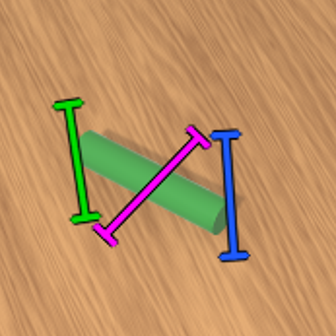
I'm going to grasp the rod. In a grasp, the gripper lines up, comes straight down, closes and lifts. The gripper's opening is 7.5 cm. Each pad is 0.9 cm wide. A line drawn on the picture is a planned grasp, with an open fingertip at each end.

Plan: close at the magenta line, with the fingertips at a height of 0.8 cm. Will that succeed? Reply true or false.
true
